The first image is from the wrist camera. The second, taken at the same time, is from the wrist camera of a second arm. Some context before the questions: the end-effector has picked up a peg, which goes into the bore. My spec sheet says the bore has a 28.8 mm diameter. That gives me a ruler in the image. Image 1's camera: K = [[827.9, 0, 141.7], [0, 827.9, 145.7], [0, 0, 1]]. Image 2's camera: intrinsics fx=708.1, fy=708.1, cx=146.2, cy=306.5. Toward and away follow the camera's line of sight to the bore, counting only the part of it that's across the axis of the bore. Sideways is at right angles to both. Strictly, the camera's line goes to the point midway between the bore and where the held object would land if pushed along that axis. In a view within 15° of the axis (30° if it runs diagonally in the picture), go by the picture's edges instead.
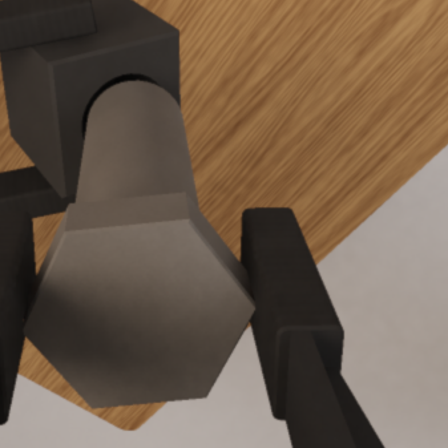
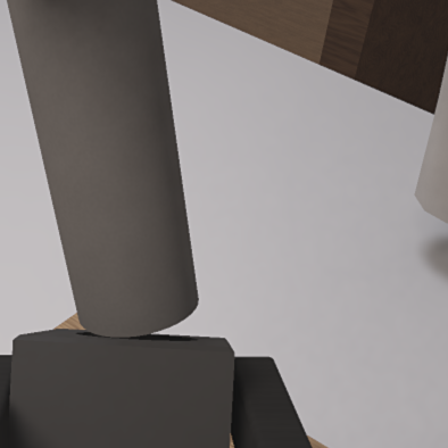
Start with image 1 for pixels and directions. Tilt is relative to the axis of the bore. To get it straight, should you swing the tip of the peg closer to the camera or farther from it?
closer
